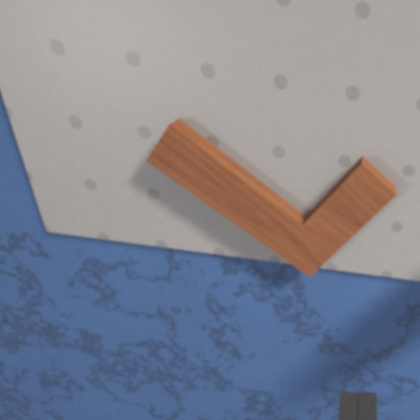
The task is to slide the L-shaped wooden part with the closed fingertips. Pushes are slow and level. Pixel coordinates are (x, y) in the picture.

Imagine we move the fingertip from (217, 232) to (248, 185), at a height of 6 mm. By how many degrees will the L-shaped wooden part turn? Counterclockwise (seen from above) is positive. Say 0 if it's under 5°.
-23
